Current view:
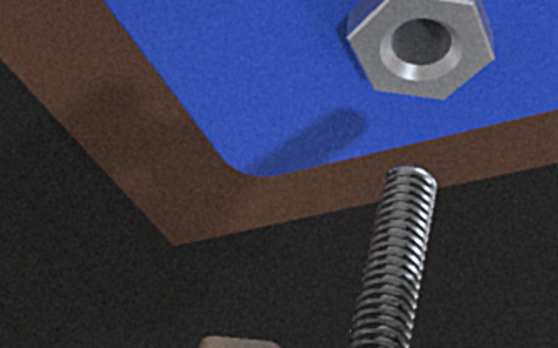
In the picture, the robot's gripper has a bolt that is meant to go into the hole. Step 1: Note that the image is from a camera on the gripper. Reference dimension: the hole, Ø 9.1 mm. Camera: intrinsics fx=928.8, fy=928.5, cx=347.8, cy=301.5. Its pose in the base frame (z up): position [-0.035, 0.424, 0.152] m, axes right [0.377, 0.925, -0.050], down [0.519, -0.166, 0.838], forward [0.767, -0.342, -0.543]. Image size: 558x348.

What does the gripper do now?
Swing the bolt's tail end 8° to the right, pivoting on its leading end. Move the bolt 1 mm to the right and 8 mm toward the viewer. Then push it straight in.

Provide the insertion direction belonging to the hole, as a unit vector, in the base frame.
[0.00, 0.00, -1.00]

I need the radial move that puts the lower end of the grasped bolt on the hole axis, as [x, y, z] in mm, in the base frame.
[-6.7, 3.7, 0.0]

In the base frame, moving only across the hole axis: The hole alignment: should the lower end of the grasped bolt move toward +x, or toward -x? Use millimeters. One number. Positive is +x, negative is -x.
-7

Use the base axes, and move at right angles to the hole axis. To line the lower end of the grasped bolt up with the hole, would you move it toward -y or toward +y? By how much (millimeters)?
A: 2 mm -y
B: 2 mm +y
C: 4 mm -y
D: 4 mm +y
D

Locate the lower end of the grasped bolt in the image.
(410, 182)

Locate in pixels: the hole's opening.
(421, 50)

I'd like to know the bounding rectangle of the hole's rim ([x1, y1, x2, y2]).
[390, 25, 451, 72]

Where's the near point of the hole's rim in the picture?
(421, 25)

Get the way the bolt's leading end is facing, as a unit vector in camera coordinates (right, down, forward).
[0.18, -0.81, 0.56]

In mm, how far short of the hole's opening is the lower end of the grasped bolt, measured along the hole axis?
19 mm

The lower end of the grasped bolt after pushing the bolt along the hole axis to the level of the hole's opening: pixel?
(412, 87)

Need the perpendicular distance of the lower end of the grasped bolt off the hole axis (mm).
8 mm
